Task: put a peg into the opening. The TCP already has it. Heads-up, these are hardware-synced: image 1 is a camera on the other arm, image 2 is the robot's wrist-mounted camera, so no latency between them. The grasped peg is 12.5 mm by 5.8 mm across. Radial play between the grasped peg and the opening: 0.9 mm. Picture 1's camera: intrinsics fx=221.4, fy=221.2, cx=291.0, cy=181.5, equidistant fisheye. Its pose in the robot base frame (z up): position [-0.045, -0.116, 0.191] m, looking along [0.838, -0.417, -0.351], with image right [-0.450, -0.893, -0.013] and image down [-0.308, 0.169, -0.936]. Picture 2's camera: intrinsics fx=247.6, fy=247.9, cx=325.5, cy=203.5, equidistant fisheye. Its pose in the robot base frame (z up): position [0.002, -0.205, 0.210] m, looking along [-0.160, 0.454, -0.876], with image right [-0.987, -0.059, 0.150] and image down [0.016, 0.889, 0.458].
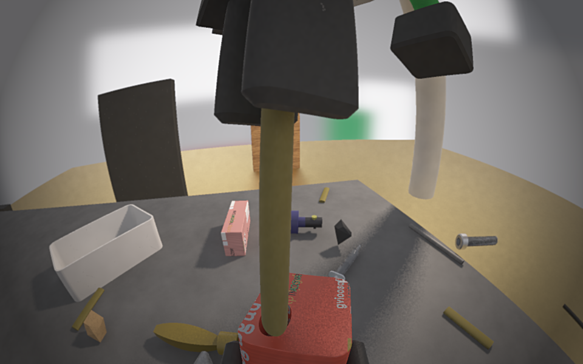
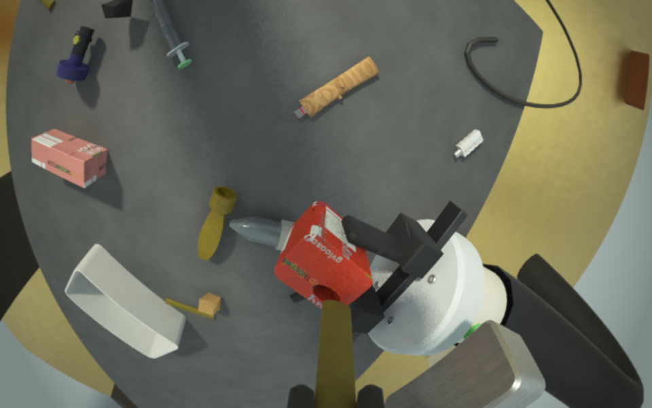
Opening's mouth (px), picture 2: (326, 295)
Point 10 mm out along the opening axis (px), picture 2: (325, 311)
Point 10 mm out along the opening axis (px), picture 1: (275, 286)
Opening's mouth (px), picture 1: (275, 317)
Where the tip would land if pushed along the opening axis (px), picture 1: (274, 330)
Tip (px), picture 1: (274, 317)
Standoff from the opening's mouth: 4.4 mm
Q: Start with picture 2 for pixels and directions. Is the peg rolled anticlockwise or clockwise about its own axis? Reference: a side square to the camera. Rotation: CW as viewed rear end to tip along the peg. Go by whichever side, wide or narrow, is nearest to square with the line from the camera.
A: Clockwise
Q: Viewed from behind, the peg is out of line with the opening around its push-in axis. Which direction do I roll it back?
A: Clockwise
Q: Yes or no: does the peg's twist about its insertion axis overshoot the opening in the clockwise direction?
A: No
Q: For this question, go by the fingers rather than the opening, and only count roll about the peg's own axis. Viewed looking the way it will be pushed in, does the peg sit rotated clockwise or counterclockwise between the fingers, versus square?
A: clockwise
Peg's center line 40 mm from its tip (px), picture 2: (336, 393)
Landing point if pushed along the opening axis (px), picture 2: (336, 299)
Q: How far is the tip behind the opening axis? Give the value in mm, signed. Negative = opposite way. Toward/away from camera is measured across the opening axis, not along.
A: 2.4
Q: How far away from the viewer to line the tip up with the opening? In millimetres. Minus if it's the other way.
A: -2.4
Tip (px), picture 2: (336, 306)
